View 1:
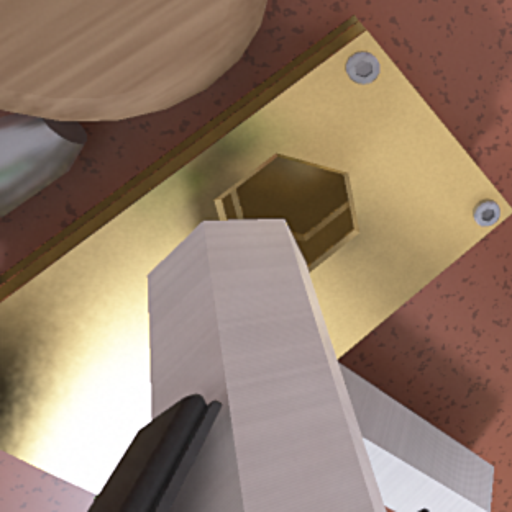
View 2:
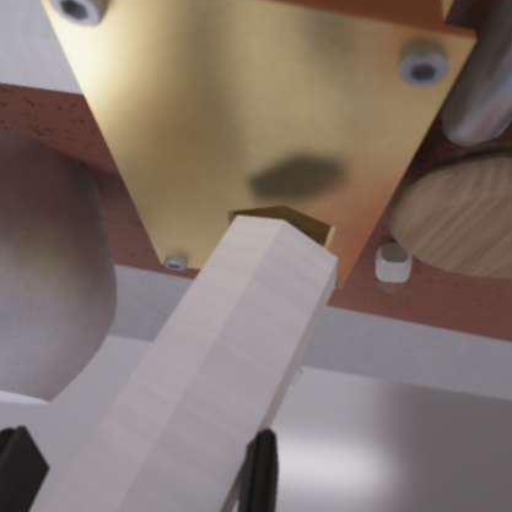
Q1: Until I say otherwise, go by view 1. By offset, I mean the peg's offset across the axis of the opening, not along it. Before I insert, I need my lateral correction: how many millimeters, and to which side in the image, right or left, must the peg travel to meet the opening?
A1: 9.5 mm, right
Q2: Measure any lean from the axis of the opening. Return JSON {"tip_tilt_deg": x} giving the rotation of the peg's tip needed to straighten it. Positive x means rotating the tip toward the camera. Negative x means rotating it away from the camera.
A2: {"tip_tilt_deg": -13}
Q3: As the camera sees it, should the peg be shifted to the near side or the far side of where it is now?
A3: the near side
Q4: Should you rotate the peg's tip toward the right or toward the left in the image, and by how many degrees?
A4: Toward the right, 14°
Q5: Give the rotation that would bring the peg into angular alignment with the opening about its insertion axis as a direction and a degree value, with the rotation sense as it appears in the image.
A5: clockwise 8 deg
